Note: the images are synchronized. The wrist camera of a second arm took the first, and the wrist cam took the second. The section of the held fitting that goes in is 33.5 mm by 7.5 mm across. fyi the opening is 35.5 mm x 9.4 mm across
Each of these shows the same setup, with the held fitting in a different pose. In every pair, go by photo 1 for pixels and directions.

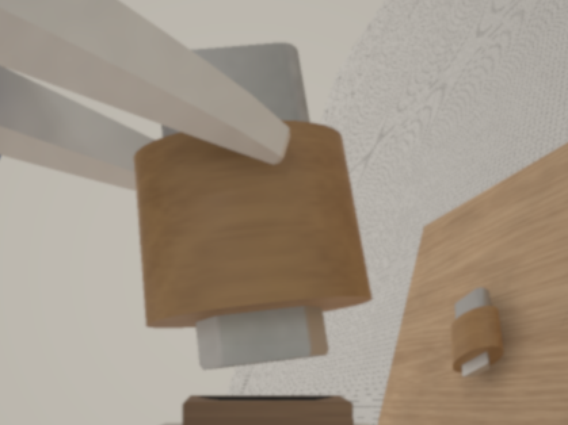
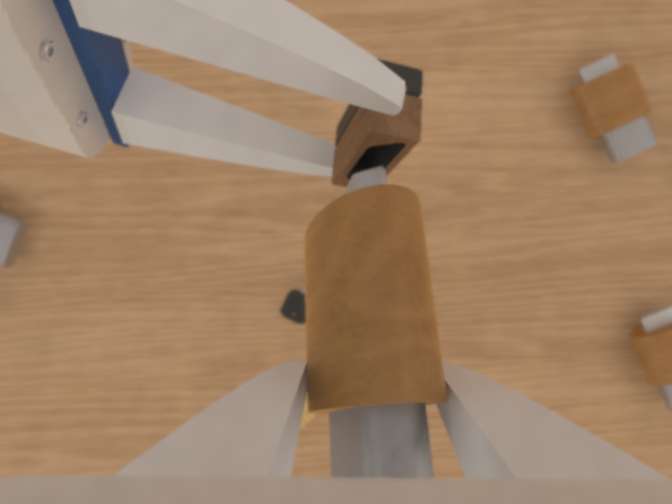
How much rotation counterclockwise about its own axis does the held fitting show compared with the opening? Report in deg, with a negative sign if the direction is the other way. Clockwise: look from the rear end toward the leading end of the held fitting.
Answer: 2
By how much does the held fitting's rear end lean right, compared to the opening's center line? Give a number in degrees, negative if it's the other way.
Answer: -7

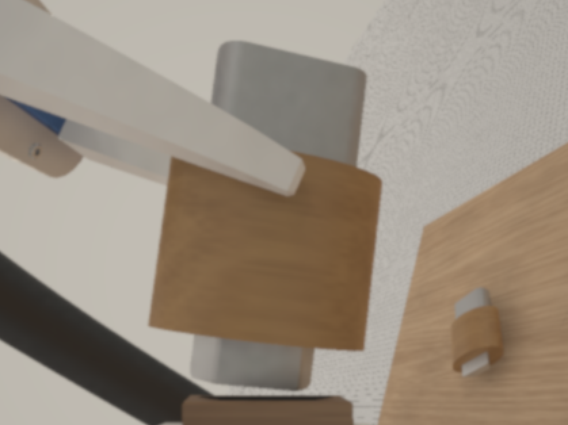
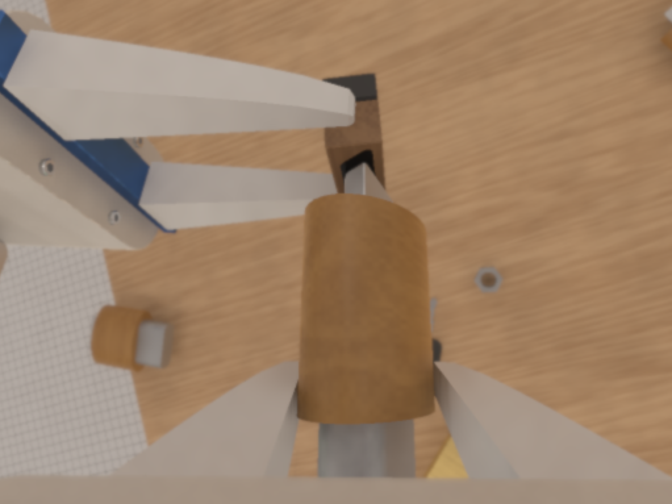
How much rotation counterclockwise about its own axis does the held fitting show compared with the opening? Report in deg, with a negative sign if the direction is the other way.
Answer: 12
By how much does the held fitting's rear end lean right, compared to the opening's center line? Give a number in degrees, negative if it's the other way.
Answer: 7

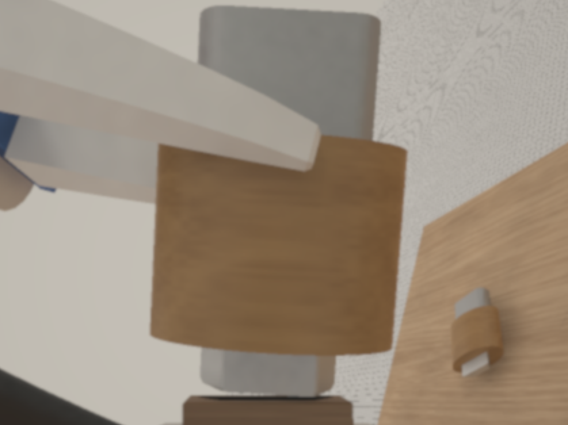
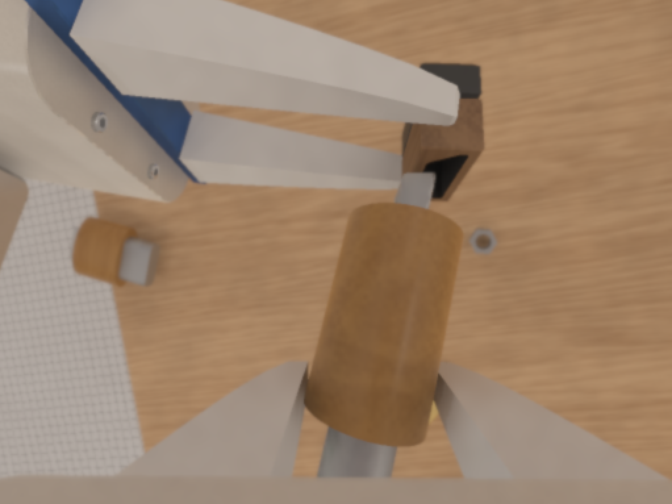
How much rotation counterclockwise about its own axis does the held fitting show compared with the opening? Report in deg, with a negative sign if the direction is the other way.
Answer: 0
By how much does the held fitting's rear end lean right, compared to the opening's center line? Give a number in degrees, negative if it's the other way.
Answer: 4

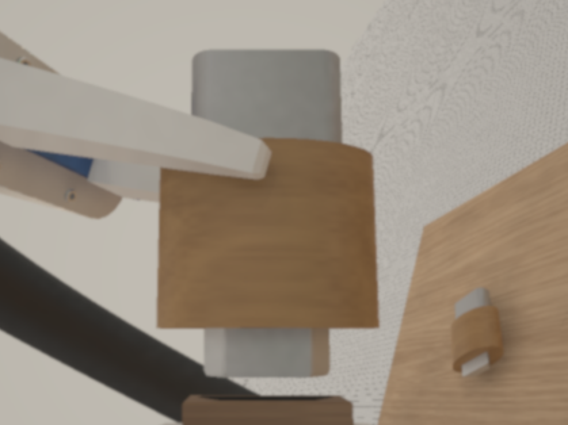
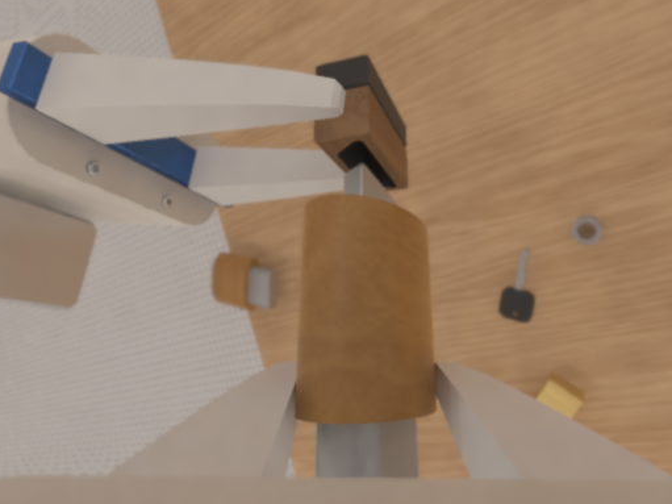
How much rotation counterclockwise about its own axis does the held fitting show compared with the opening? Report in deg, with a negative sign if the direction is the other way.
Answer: 0
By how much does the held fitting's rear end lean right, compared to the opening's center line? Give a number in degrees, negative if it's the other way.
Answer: 0

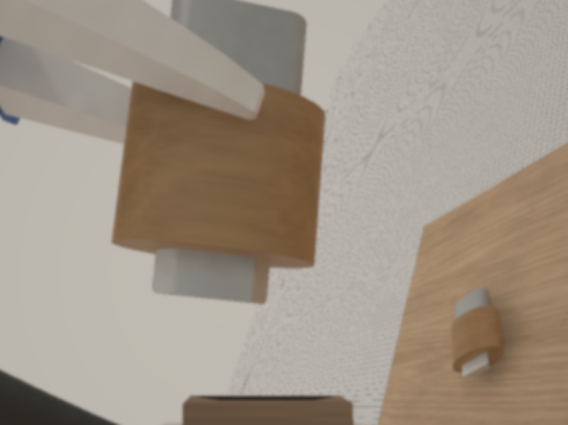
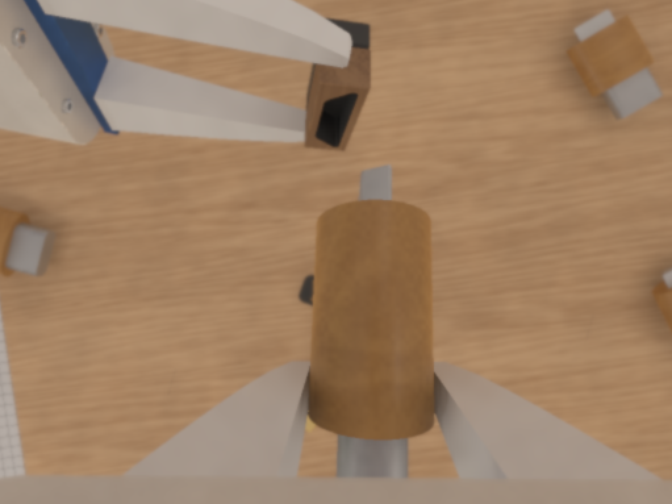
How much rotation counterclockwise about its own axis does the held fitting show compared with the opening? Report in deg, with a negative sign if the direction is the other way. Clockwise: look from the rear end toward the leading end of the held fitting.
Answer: 10
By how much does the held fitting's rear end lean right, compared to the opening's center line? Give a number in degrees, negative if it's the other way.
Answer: 5

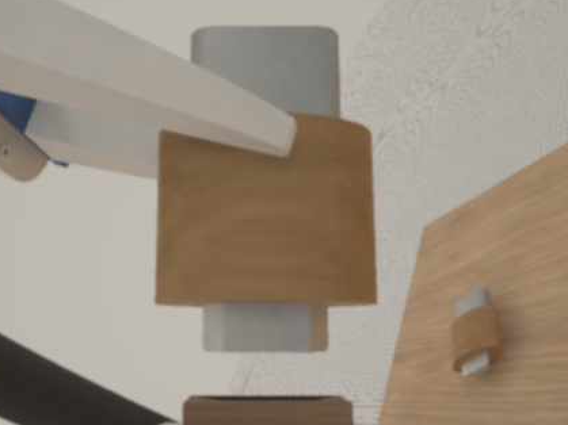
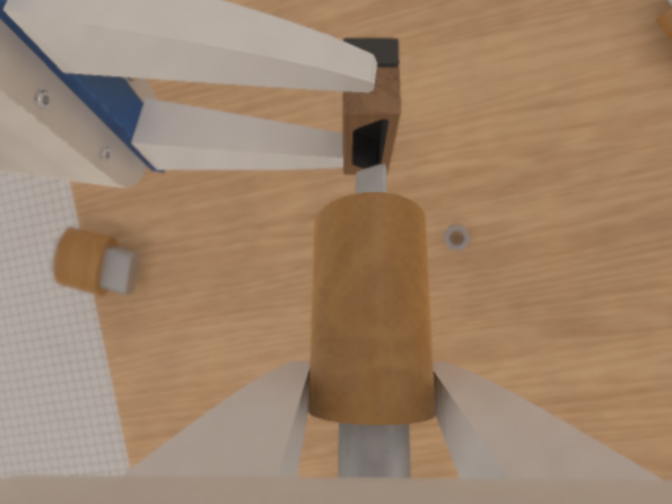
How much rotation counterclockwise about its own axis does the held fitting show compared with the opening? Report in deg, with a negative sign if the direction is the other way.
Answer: 0
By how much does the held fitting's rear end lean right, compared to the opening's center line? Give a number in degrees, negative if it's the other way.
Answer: 0
